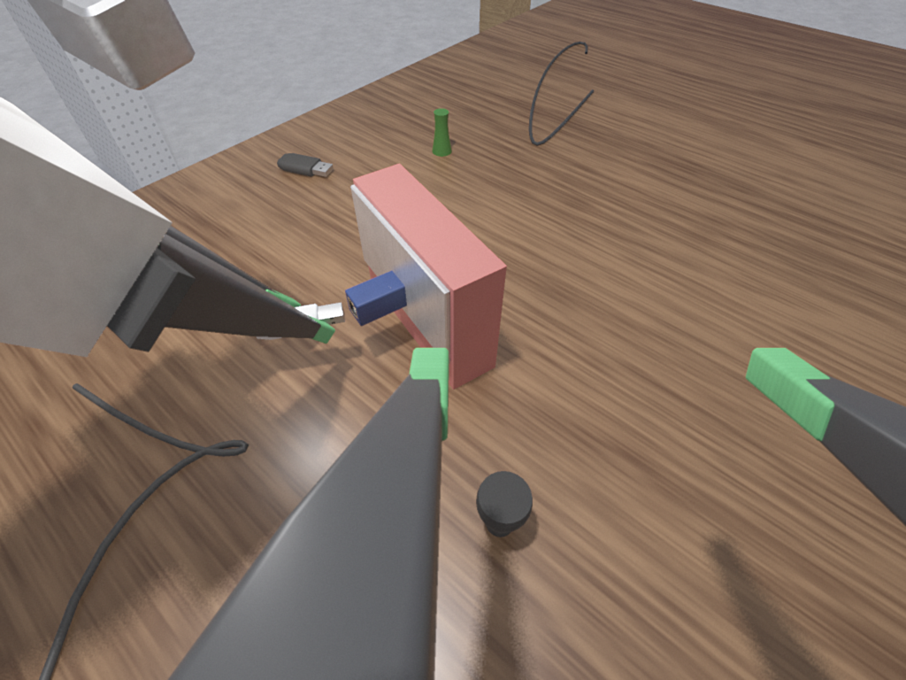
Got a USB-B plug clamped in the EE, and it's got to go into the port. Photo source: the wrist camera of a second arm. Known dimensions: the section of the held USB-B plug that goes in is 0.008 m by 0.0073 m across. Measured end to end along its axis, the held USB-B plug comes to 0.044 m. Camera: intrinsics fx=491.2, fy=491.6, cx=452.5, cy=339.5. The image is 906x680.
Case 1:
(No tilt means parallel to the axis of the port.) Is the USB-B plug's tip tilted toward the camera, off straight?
Yes.
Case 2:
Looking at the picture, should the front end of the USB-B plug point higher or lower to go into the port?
higher
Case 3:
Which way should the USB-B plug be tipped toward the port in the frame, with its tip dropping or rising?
rising
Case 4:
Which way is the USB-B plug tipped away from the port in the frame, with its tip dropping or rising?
dropping
